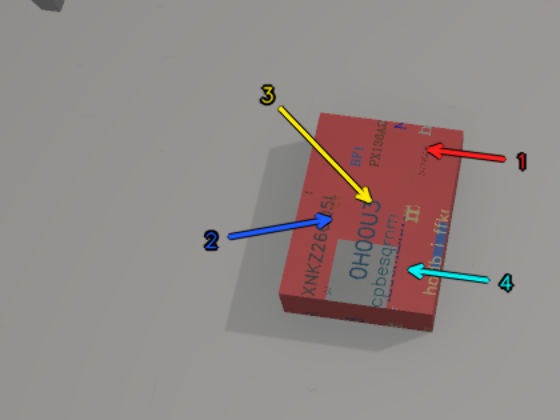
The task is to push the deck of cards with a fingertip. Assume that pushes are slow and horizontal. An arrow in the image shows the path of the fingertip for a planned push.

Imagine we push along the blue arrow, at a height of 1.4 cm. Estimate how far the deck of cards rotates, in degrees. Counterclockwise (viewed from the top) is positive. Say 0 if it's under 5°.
0
